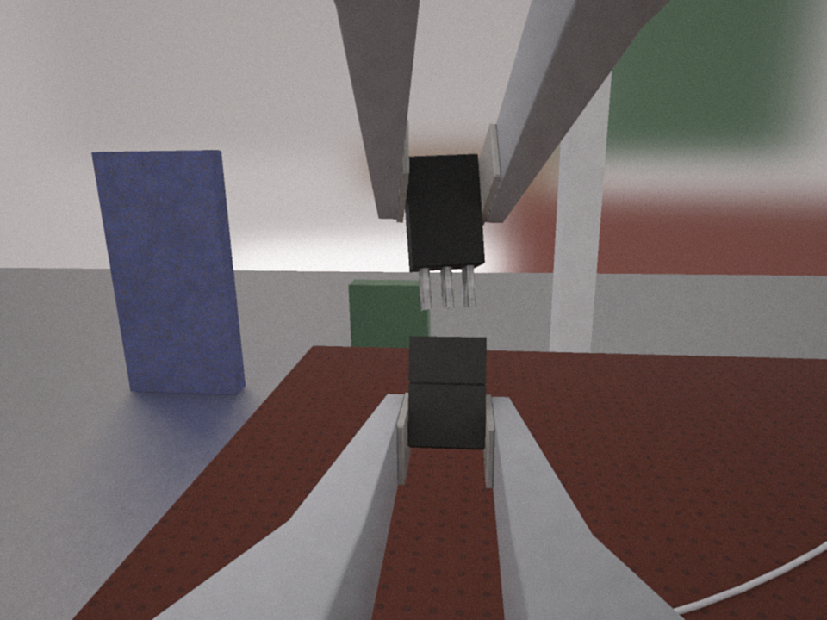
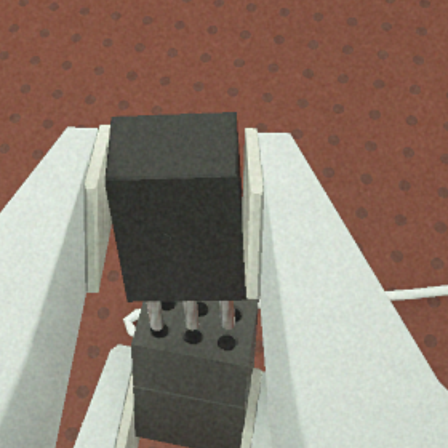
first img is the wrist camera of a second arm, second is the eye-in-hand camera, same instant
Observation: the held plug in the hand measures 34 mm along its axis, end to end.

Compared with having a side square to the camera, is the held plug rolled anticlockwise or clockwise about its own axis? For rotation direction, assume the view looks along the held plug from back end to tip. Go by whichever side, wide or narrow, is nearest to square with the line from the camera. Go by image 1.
anticlockwise

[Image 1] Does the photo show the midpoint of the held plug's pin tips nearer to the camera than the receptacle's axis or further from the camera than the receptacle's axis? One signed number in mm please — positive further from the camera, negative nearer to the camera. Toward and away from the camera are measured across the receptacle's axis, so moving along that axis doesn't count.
-2.9

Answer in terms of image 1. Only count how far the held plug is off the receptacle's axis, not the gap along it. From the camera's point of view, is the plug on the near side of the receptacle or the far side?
The near side.

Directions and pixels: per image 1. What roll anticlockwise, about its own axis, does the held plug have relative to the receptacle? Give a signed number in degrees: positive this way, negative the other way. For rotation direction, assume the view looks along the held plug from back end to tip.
+10

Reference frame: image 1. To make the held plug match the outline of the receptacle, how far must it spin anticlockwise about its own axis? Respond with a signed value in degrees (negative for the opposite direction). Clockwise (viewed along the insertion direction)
-10

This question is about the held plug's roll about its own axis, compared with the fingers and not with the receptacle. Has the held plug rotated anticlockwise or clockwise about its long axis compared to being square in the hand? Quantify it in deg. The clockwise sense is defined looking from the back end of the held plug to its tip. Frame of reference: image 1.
0 deg

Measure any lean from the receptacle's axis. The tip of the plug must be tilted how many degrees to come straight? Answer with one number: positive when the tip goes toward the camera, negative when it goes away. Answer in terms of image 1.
+2°

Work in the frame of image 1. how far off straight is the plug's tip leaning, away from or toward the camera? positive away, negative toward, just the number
+2°

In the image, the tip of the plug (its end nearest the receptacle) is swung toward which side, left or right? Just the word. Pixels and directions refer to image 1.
right

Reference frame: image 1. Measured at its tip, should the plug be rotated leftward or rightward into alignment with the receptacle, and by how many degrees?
Leftward, 5°

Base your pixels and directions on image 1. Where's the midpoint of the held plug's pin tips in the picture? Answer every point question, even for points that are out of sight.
[448, 308]

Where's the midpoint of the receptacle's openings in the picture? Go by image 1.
[448, 336]

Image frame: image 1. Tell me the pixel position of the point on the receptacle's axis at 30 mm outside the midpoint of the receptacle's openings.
[450, 210]

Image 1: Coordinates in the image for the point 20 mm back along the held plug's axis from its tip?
[442, 222]

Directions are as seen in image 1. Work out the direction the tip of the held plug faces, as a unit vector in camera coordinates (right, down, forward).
[0.06, 1.00, -0.02]

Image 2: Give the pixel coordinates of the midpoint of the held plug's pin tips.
[192, 309]

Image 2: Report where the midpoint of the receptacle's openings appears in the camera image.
[196, 321]

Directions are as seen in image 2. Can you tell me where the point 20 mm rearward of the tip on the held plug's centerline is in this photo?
[181, 218]

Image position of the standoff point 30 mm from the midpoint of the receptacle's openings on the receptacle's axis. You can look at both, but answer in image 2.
[198, 181]

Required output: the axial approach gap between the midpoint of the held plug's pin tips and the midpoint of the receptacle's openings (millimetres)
6.6

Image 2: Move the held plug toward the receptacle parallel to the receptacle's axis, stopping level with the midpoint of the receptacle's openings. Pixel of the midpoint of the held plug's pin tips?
[192, 337]

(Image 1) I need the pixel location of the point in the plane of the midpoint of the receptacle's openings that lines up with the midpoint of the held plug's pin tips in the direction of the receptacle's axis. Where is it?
[447, 336]

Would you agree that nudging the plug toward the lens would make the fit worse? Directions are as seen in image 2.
Yes

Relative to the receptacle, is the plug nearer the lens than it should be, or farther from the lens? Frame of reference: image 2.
Nearer

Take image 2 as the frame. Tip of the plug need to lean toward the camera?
Yes

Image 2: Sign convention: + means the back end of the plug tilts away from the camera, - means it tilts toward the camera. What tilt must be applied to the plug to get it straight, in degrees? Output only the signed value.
+2

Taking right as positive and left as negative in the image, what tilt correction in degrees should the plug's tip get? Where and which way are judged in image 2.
-5°
